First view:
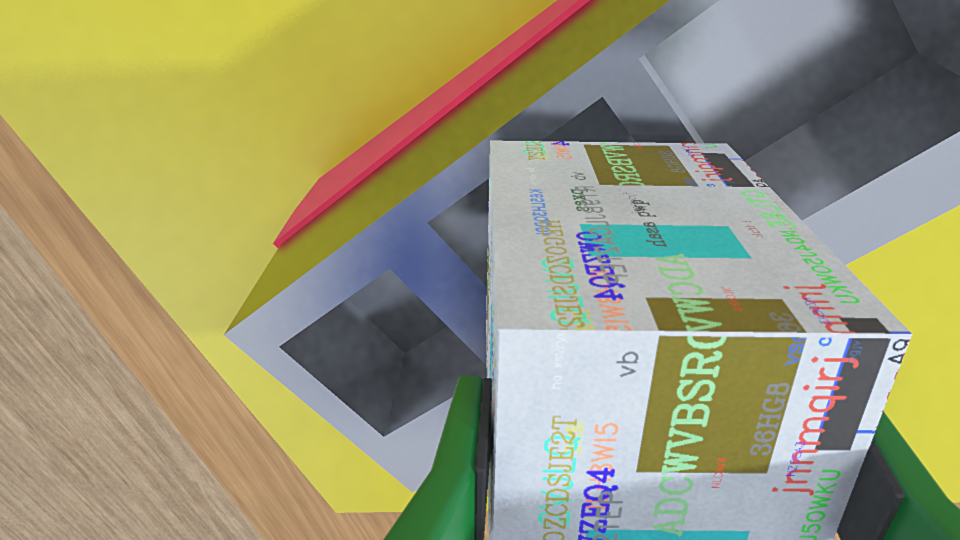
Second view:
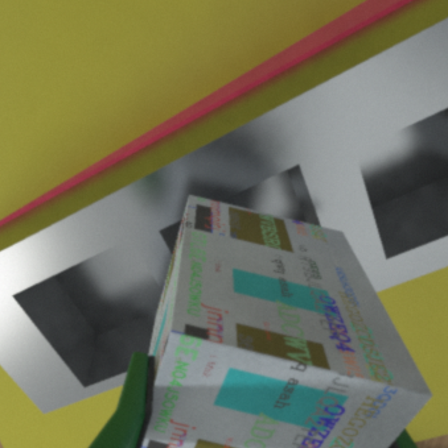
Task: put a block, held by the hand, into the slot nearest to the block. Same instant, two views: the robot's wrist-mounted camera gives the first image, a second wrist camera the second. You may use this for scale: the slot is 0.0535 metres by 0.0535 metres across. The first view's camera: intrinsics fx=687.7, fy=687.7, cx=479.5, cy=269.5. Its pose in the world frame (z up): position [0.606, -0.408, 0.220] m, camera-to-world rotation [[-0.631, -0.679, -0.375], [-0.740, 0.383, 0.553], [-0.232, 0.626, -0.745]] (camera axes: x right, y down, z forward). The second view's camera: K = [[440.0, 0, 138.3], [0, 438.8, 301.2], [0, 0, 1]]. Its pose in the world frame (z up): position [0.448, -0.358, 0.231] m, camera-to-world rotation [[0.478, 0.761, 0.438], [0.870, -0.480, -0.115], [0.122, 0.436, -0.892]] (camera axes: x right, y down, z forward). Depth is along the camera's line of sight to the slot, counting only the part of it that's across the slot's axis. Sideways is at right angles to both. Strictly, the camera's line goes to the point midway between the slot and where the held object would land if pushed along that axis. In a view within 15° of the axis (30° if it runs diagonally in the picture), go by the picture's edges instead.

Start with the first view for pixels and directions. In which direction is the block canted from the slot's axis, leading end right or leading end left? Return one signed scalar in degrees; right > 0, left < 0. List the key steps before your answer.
Leading end at (597, 247)
50 mm back along its center line: (639, 375)
If it were straight, that would be at (618, 387)
The difference has a component of 21.7 px right
At about 5.72 px/mm, that's 21.7 / 5.72 = 3.8 mm
Its rear end leans asin(3.8 / 50) = 4° that way, so its leading end points left
=> -4

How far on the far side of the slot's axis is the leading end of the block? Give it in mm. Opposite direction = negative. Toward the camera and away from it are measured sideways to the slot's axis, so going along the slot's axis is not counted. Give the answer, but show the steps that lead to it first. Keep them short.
The first view: leading end at (597, 247), slot at (573, 240)
The second view: leading end at (240, 277), slot at (252, 259)
Let g be the gap along the axis, d the offset away from the first view's camera, and s the offset to the right in the first view
s ≈ 5.5 mm
In the first view it looks 2.2 mm out along the axis: 0.5 g + 0.87 d - 0.03 s = 2.2
In the second view it looks 5.1 mm out along the axis: 0.47 g - 0.81 d - 0.35 s = 5.1
Solving: g = 9.9 mm, d = -2.9 mm
=> -2.9

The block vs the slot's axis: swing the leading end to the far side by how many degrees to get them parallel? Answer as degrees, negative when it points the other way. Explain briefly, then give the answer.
Leading end at (597, 247)
50 mm back along its center line: (639, 375)
If it were straight, that would be at (618, 387)
The difference has a component of 8.7 px to the near side
At about 4.27 px/mm, that's 8.7 / 4.27 = 2.0 mm
Its rear end leans asin(2.0 / 50) = 2° that way, so its leading end points to the far side
=> -2
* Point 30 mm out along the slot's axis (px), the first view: (580, 308)
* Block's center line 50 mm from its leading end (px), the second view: (248, 370)
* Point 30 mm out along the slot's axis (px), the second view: (266, 300)
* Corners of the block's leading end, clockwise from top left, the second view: (189, 194), (342, 231), (282, 346), (156, 315)
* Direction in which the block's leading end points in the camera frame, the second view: [0.14, -0.56, 0.82]
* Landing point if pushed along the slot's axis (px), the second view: (237, 265)
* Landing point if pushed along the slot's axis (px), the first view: (594, 227)
